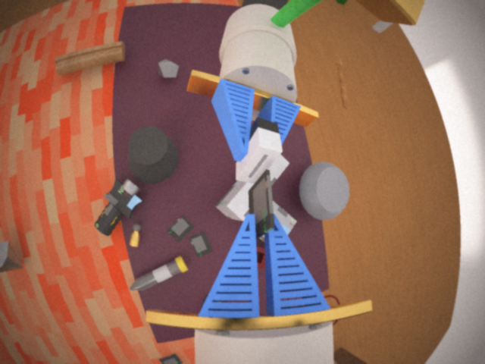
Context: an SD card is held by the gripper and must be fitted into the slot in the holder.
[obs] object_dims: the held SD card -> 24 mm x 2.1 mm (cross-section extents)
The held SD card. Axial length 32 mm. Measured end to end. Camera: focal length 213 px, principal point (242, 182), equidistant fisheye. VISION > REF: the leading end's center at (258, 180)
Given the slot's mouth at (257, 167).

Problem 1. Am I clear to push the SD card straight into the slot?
Yes. It's lined up and straight, so slide it straight in.
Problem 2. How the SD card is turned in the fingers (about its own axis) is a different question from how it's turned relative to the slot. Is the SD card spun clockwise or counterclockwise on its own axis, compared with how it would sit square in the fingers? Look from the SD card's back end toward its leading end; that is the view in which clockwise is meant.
clockwise
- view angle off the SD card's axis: 57.8 degrees
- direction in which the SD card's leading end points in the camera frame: [-0.01, -0.85, 0.53]
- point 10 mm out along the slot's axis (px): (258, 181)
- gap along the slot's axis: 9.5 mm
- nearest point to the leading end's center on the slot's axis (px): (258, 180)
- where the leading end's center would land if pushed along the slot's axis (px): (257, 167)
